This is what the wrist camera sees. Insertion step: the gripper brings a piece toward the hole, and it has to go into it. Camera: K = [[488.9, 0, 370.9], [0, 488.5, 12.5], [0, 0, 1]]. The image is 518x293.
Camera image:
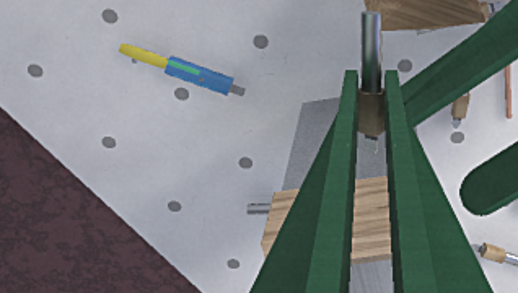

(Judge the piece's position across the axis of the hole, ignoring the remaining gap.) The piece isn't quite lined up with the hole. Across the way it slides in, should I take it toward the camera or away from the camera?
away
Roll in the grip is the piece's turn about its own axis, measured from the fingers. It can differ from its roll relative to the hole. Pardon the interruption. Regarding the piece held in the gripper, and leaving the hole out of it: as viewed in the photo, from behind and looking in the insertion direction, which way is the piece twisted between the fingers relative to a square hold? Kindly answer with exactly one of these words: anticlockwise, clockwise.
clockwise
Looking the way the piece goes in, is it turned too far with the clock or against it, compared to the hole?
With it
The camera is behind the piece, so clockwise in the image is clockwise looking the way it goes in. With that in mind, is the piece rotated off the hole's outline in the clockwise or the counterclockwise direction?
It's rotated off in the clockwise direction.
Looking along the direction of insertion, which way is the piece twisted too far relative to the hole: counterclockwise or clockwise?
clockwise
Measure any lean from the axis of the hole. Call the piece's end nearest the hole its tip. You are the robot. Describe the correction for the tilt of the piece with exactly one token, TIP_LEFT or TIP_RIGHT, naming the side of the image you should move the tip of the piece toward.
TIP_RIGHT
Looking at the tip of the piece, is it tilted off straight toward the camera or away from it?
Toward
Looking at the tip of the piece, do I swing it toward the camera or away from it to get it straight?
Away
